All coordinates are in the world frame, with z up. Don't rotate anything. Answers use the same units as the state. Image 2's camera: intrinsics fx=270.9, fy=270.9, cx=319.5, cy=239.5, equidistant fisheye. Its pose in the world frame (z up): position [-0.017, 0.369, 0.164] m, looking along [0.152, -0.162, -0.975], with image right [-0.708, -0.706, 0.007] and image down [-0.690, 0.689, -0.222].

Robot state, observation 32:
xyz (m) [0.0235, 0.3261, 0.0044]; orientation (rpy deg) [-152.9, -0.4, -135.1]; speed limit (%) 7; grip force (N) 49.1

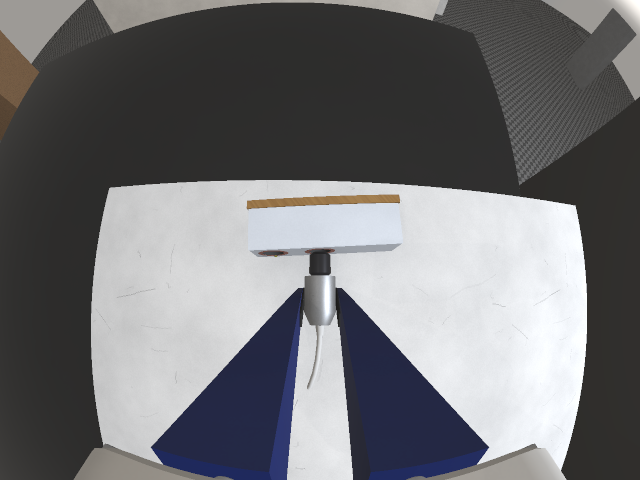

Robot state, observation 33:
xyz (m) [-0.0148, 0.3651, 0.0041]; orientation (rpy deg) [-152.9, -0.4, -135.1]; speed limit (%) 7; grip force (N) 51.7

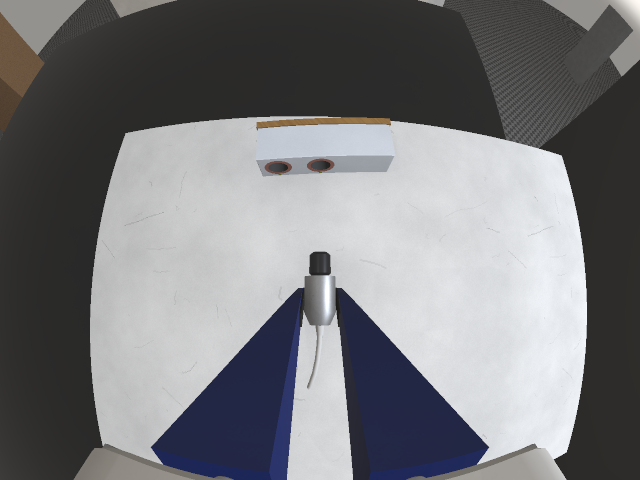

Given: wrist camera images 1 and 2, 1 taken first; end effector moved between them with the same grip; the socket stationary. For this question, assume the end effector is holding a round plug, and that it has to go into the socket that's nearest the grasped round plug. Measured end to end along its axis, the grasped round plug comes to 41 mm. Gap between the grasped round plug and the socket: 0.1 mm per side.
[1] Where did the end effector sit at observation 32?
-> [0.0235, 0.3261, 0.0044]
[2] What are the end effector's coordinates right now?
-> [-0.0148, 0.3651, 0.0041]
